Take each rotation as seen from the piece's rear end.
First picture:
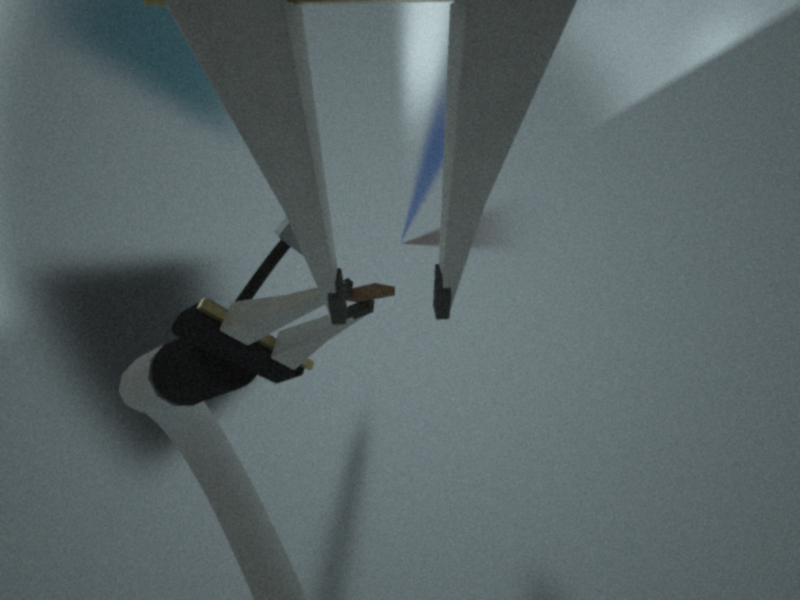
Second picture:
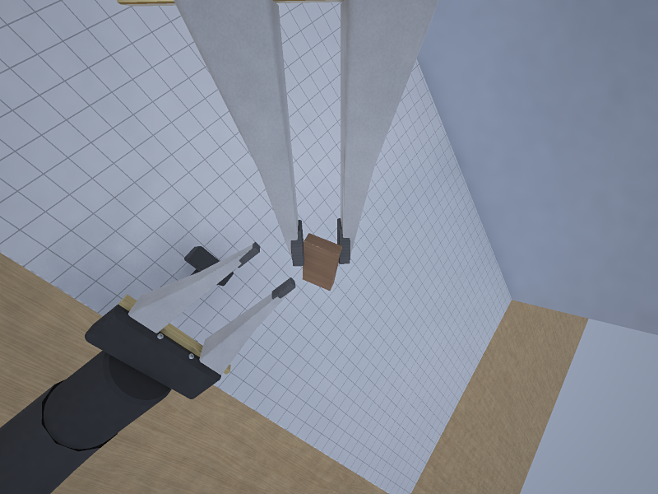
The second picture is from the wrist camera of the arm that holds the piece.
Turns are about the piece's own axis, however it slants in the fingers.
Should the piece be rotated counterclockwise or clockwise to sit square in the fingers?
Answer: Counterclockwise
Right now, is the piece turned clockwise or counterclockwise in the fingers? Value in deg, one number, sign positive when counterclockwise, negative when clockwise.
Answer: -26
